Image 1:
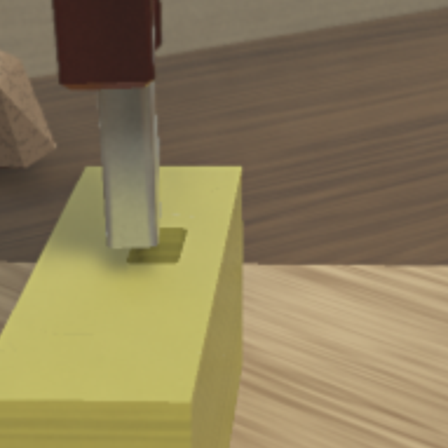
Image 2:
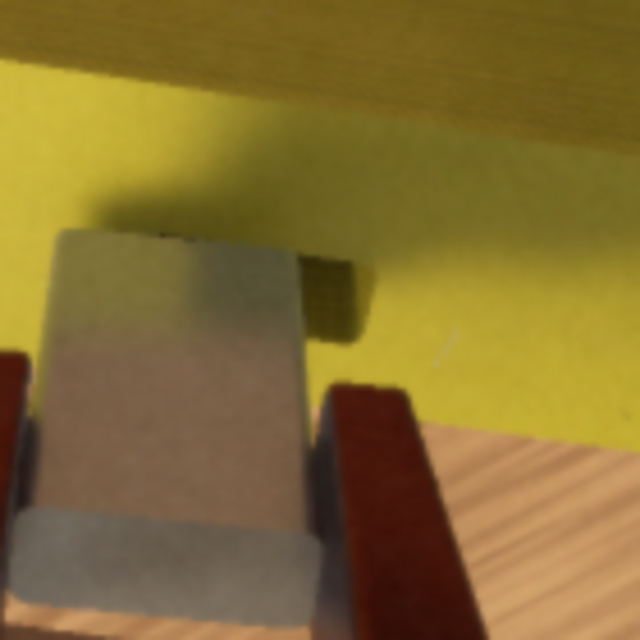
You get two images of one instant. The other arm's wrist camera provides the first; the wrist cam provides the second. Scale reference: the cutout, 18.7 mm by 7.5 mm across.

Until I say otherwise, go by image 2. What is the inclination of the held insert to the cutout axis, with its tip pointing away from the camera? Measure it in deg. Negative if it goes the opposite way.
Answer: +2
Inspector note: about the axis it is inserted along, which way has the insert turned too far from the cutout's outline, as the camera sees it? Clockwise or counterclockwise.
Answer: counterclockwise
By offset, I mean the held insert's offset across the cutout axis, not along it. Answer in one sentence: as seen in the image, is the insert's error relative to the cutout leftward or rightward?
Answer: Its error is leftward.
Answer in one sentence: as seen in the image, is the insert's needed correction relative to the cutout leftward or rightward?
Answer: Its needed correction is rightward.
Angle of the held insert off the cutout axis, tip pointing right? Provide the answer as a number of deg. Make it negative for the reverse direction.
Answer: 0
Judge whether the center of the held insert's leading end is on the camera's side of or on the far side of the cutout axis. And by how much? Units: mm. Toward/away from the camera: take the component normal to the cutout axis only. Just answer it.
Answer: 3.6 mm to the camera's side
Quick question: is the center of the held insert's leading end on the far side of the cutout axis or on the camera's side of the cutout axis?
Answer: Camera's side
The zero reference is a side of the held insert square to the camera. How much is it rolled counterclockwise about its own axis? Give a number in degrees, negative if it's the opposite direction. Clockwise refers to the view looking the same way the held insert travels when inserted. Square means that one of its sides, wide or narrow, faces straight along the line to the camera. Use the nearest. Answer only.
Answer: -5
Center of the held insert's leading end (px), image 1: (135, 229)
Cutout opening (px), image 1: (157, 245)
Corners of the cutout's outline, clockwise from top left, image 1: (138, 227), (188, 227), (178, 264), (124, 264)
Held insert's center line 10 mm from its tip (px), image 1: (130, 160)
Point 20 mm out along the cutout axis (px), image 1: (154, 110)
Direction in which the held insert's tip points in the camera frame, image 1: [0.04, 0.93, 0.36]
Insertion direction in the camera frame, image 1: [0.01, 0.93, 0.36]
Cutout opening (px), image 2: (251, 289)
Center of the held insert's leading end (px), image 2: (172, 280)
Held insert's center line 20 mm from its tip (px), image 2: (168, 436)
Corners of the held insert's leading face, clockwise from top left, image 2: (54, 226), (300, 250), (288, 332), (47, 308)
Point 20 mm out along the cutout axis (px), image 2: (257, 449)
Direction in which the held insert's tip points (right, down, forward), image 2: [0.02, -0.38, 0.92]
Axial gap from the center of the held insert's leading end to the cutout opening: 4.3 mm
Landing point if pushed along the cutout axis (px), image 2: (173, 249)
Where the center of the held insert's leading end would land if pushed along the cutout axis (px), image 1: (135, 258)
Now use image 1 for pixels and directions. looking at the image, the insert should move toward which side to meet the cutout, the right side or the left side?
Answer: the right side
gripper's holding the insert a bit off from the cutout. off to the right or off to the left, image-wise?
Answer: to the left
